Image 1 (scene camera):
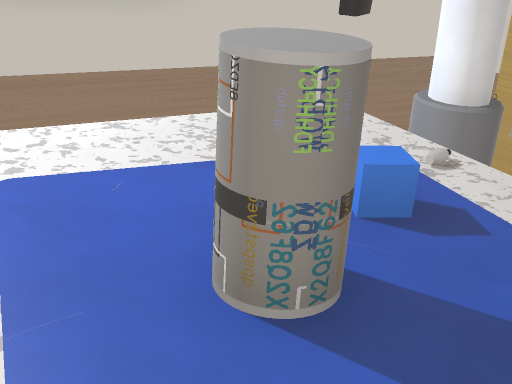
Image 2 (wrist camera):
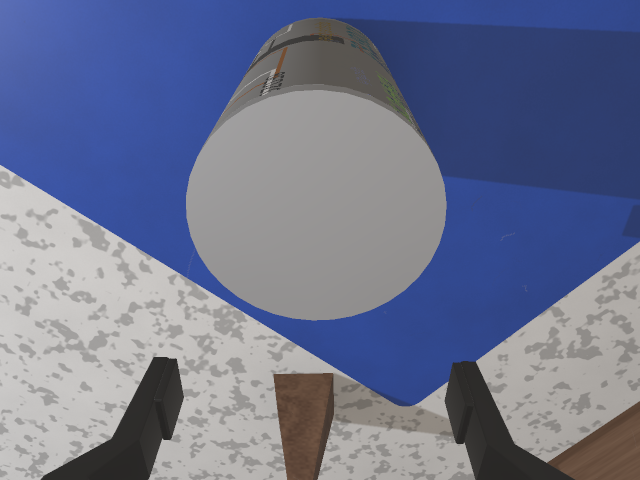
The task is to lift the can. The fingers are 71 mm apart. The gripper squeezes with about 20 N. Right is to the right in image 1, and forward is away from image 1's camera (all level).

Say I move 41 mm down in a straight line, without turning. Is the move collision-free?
Yes.
